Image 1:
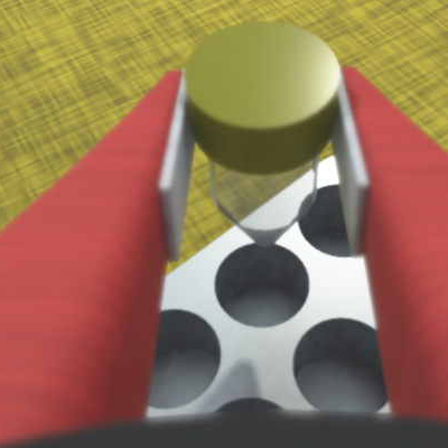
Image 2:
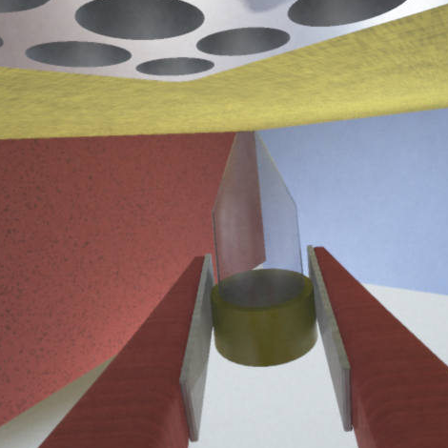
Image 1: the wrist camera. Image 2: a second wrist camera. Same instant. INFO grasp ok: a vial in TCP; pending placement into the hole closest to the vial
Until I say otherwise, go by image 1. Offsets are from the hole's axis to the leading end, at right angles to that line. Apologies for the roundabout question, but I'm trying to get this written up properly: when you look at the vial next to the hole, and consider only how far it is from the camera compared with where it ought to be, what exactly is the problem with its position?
It's too close to the camera
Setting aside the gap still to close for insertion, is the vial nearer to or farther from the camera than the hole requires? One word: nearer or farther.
nearer
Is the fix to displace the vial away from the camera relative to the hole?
Yes
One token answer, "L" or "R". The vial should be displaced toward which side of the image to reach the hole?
L
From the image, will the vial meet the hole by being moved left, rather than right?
Yes
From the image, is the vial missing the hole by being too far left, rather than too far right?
No
